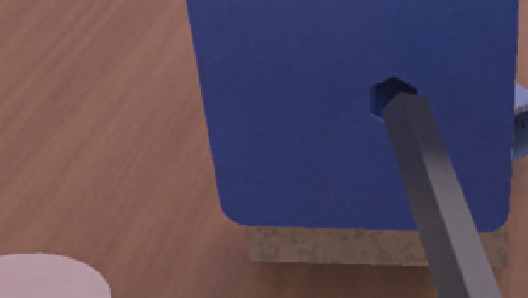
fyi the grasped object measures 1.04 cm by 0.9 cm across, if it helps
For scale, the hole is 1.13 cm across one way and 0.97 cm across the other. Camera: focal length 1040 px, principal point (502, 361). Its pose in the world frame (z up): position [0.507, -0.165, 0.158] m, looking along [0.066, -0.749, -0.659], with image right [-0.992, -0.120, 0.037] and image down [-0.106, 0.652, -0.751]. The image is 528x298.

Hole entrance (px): (394, 102)
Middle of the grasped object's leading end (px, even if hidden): (407, 114)
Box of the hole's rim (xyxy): [370, 78, 418, 125]
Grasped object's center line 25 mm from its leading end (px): (430, 182)
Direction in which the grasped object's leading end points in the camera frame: [-0.23, -0.65, 0.72]
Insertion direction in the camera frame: [0.00, -0.66, 0.75]
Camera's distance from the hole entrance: 22.1 cm
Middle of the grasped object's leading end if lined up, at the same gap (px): (389, 132)
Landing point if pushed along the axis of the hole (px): (410, 84)
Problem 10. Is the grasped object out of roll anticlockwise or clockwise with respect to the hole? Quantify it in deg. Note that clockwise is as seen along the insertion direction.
14.5° anticlockwise
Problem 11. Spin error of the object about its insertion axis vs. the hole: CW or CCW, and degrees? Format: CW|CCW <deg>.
CCW 14.5
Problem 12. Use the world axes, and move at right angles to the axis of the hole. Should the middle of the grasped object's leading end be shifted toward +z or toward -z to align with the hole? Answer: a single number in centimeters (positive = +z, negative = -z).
-0.40
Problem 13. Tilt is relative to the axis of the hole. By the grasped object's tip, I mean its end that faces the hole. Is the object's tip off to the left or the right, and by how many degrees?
The left, 13.0°
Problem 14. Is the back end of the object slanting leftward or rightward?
It slants rightward.
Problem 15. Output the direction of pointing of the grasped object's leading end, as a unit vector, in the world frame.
[0.35, -0.94, 0.01]
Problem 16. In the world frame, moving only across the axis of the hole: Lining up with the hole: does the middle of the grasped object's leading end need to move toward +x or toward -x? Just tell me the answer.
+x
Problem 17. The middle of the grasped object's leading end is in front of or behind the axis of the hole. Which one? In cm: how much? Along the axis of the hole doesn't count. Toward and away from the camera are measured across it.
0.45 cm in front
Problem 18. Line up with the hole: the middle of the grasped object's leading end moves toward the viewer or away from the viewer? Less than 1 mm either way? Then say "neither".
Away
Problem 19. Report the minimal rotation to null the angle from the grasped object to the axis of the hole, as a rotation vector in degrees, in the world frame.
[0, 0, -13]
